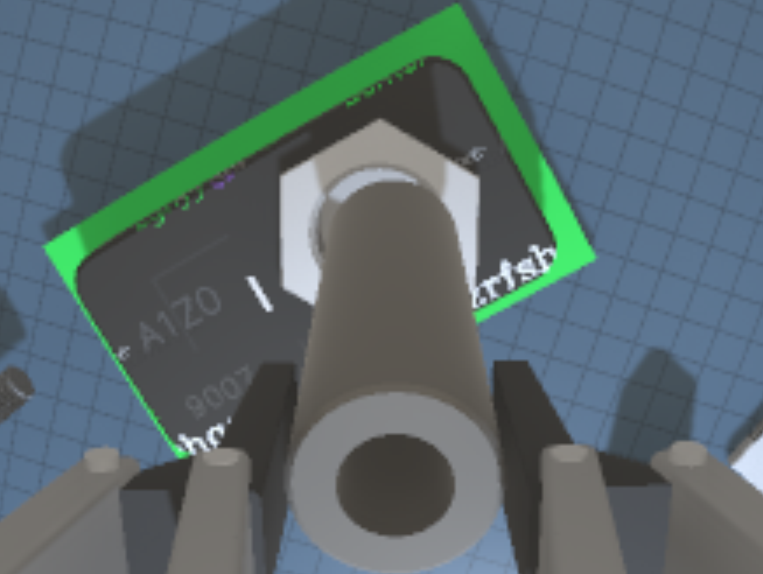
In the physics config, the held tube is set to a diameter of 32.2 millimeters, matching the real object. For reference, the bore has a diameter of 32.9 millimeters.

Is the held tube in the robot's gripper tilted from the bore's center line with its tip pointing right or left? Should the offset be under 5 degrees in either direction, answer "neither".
neither
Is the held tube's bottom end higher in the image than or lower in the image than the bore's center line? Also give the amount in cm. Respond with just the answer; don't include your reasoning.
0.02 cm lower
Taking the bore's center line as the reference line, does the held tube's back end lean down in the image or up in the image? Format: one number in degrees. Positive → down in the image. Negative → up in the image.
+6
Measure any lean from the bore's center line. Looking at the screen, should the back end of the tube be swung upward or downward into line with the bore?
upward
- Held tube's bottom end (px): (392,243)
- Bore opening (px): (379,233)
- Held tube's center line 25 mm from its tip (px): (393,276)
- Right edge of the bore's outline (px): (443,233)
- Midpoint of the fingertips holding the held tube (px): (394,409)
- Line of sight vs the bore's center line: 11 degrees
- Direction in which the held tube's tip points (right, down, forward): [0.03, -0.38, 0.93]
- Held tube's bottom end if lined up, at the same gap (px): (378,242)
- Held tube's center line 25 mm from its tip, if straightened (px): (393,265)
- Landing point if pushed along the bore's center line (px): (392,234)
